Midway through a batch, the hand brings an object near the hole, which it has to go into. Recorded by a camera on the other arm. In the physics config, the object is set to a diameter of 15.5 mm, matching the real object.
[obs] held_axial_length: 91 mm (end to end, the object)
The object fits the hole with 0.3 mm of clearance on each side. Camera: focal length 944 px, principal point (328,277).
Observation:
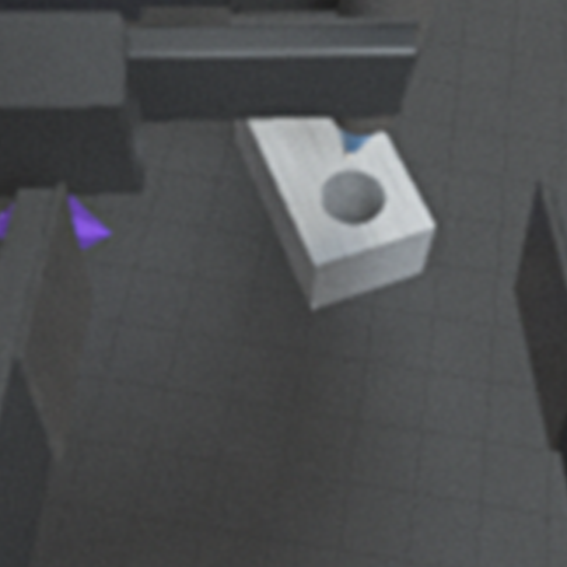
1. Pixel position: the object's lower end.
(348,156)
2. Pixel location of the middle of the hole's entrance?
(353,196)
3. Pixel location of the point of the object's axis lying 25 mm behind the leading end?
(361,104)
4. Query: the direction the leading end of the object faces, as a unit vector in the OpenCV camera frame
[-0.08, 0.30, 0.95]
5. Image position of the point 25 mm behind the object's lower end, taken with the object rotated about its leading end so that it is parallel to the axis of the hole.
(357,84)
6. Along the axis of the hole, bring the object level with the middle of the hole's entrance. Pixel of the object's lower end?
(344,186)
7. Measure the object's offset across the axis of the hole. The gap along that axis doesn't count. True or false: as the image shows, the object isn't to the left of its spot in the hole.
False
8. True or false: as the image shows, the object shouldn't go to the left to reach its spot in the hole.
True
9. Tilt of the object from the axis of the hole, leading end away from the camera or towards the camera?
away
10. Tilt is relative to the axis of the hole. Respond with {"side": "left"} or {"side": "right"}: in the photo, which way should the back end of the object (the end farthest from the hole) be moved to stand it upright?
{"side": "left"}
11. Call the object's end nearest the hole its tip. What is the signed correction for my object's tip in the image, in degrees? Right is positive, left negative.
3°
